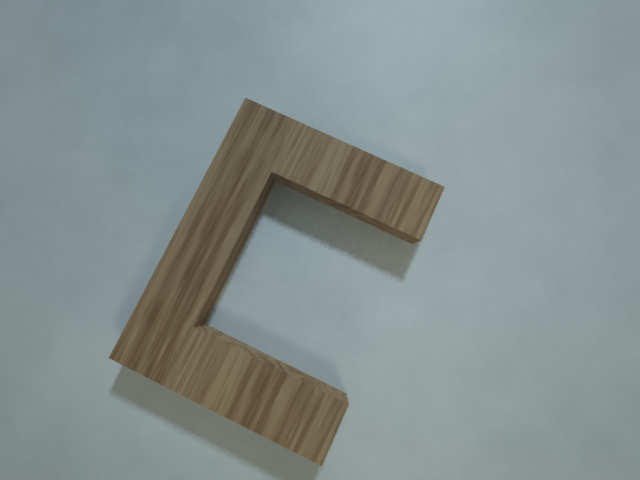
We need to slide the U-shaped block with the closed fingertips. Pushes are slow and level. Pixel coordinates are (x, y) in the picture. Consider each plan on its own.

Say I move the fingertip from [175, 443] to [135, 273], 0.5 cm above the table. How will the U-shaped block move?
It slides, and turns clockwise by about 25° (seen from above).

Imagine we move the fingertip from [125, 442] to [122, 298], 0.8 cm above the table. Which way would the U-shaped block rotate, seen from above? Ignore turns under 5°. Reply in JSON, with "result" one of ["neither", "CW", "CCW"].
{"result": "CW"}

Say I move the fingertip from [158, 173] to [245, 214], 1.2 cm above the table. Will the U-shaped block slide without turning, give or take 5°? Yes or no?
No

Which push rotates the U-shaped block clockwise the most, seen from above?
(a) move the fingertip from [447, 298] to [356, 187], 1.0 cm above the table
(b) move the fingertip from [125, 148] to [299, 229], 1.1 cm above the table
(b)

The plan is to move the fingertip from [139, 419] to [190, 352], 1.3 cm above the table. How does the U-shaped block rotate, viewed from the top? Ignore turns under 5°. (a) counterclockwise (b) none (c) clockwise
b

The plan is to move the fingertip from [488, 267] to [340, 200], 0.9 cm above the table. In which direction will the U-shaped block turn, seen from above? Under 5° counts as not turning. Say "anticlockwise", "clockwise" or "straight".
anticlockwise

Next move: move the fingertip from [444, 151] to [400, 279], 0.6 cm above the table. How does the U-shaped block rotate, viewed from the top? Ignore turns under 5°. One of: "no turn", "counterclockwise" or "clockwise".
clockwise
